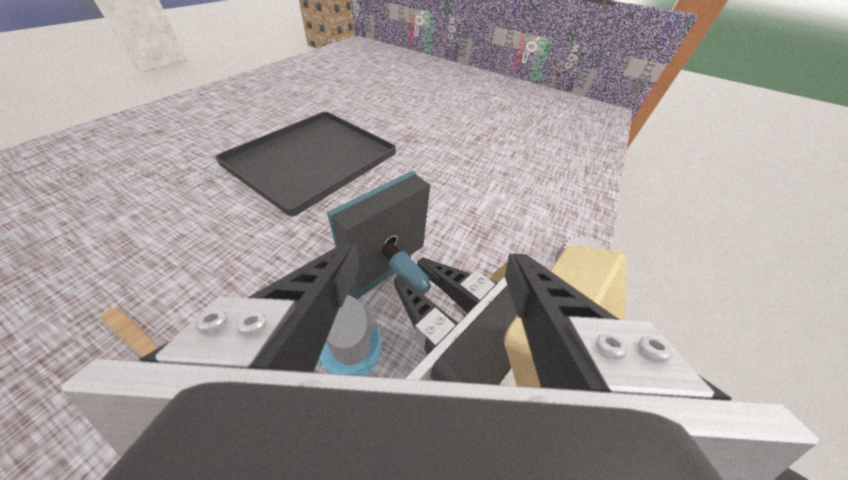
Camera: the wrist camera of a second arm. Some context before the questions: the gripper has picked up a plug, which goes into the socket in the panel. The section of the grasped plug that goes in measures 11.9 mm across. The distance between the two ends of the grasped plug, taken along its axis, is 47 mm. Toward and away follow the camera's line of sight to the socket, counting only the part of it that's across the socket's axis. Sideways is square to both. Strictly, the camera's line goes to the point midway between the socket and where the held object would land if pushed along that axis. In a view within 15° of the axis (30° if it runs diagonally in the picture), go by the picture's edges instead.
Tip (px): (386, 247)
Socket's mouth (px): (390, 242)
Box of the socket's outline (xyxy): [384, 236, 396, 249]
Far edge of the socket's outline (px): (393, 245)
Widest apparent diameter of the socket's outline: 16 px
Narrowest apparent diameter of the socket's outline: 8 px
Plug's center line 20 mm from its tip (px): (402, 264)
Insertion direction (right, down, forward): [-0.69, -0.58, 0.44]
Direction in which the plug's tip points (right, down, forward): [-0.64, -0.63, 0.44]

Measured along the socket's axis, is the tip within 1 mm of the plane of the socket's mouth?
Yes
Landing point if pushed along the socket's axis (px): (386, 246)
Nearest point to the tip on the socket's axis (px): (391, 243)
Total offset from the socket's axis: 4.7 mm
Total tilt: 4°
